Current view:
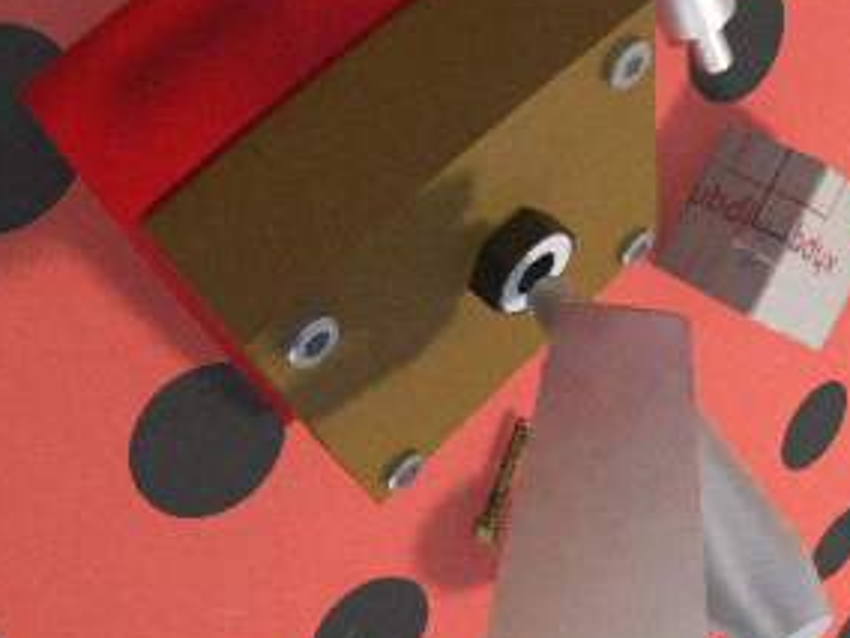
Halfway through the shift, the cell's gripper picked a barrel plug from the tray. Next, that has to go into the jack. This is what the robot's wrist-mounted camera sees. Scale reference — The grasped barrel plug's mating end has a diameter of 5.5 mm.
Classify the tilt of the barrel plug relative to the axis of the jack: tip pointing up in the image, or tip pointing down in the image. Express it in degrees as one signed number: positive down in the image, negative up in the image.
-12
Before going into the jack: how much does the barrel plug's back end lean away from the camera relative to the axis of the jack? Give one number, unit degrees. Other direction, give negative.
-14
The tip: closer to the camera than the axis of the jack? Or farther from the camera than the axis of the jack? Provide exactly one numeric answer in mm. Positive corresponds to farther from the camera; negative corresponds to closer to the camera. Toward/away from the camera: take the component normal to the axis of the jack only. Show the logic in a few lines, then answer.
Tip at [543, 288], jack at [536, 273]
Gap along the axis ≈ 1.9 mm
Pushed straight in, it lands at [531, 278]
Its miss has a component of 0.7 px closer to the camera
Scale that way ≈ 3.51 px/mm
Offset = 0.7 / 3.51 = 0.2 mm
Answer: -0.2
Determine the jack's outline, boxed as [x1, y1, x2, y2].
[517, 251, 555, 295]
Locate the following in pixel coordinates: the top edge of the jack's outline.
[554, 253]
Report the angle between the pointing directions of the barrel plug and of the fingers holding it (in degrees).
35 degrees
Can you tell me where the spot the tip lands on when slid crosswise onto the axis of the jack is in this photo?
[548, 283]
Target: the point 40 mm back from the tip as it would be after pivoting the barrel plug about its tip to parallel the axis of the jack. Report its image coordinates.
[816, 517]
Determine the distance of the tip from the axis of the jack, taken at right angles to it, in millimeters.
0.8 mm
